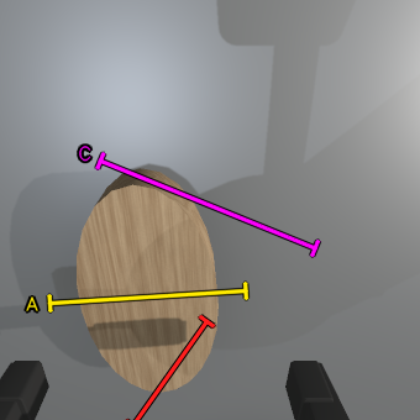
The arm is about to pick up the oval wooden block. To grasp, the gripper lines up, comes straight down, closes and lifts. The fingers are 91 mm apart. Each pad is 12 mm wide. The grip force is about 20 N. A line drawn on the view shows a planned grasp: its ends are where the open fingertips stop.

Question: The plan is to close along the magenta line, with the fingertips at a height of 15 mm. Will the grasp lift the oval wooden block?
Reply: No.
